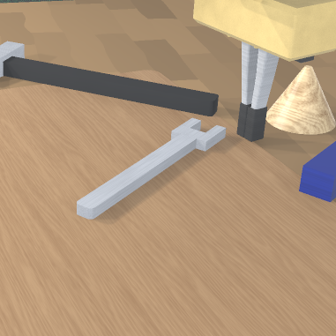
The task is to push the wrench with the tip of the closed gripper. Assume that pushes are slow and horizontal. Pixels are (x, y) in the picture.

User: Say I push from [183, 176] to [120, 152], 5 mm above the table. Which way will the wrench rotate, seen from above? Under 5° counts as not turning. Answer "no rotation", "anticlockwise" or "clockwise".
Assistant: clockwise
